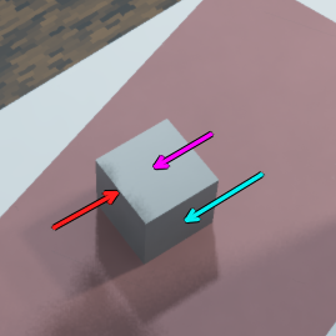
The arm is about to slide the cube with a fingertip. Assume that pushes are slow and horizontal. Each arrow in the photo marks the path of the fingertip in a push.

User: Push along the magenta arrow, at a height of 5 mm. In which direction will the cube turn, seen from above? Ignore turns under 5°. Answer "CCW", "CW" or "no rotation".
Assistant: CCW
